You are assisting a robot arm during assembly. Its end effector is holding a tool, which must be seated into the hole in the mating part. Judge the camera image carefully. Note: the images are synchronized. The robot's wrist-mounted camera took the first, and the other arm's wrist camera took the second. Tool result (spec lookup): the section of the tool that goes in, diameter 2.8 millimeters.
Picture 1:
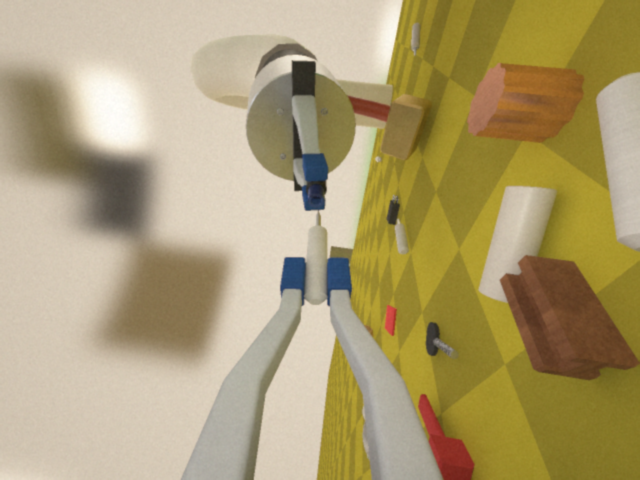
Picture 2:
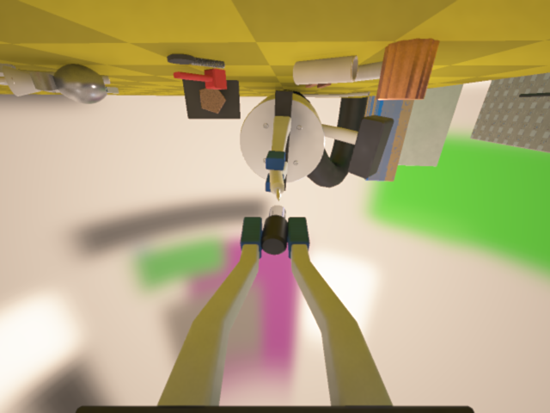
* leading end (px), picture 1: (318, 210)
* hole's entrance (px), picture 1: (316, 200)
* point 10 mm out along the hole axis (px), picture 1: (315, 211)
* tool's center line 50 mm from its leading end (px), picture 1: (315, 301)
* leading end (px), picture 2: (279, 201)
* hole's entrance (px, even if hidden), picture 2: (277, 211)
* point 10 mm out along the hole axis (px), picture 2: (279, 202)
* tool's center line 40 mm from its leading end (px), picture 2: (275, 172)
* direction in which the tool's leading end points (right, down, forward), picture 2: [0.05, 0.53, -0.84]
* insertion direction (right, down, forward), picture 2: [-0.08, 0.54, -0.84]
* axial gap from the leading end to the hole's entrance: 9.2 mm
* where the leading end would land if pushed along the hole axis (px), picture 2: (277, 209)
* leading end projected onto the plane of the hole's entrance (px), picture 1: (318, 201)

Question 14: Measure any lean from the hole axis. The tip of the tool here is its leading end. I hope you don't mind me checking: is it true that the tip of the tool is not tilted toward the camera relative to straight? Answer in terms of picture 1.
No

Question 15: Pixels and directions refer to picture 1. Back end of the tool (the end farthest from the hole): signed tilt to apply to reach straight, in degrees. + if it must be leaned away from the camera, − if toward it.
-7.3°

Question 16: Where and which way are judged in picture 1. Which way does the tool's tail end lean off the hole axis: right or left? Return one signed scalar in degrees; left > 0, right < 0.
0.8

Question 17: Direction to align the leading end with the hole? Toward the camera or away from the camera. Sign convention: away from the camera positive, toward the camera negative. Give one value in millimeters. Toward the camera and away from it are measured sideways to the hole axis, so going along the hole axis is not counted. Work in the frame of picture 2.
1.3

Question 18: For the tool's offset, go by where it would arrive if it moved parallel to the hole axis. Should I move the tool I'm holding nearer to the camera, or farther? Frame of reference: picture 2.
I should move it farther.
